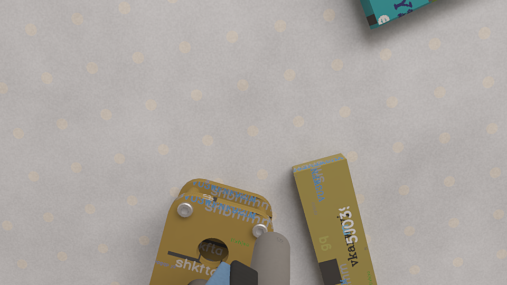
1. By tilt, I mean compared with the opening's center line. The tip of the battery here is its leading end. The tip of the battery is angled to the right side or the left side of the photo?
It is angled to the right side.
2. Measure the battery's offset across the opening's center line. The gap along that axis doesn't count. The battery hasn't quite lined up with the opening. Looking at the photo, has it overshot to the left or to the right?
It has overshot to the right.
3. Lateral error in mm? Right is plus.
19 mm
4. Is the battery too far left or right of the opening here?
right
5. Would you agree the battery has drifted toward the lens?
Yes
